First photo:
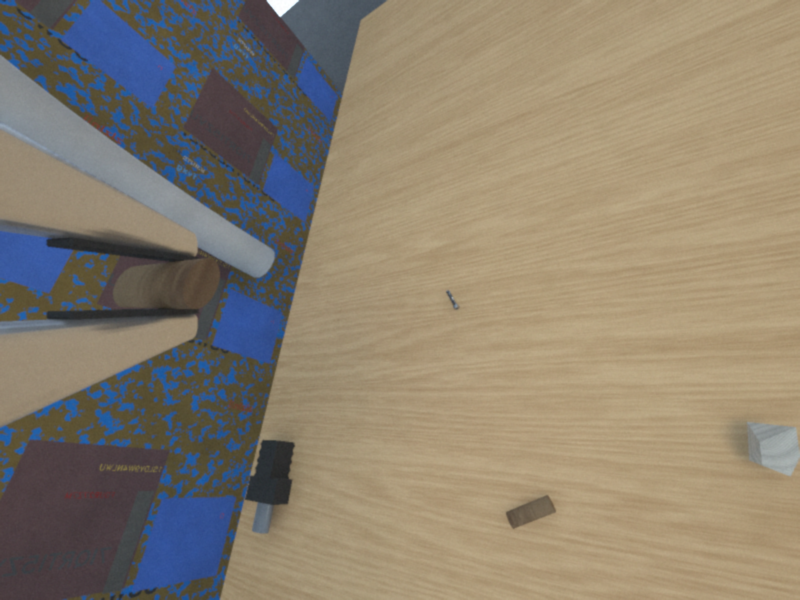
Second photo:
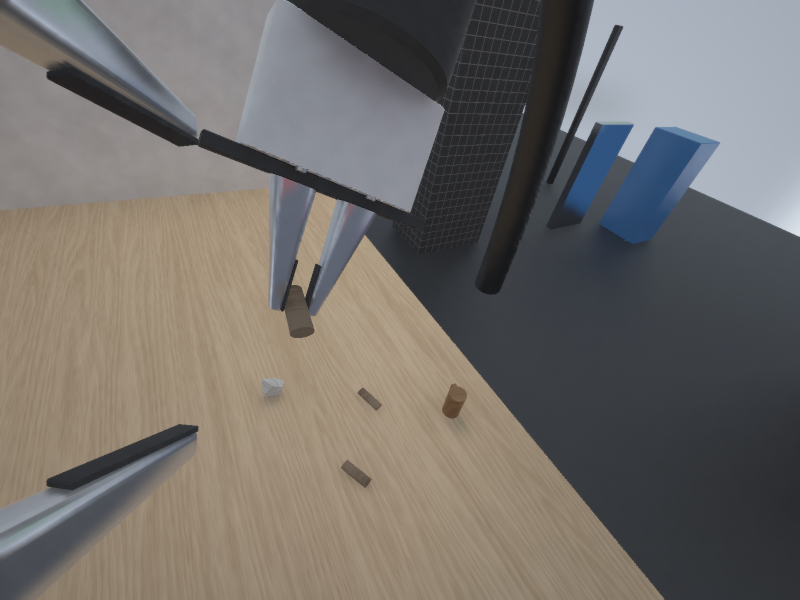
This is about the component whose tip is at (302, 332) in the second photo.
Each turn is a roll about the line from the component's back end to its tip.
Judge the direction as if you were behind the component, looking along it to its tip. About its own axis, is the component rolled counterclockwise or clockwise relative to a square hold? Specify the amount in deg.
clockwise, 23 degrees

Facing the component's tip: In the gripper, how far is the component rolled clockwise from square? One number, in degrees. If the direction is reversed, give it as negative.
-23

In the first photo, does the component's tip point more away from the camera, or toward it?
away
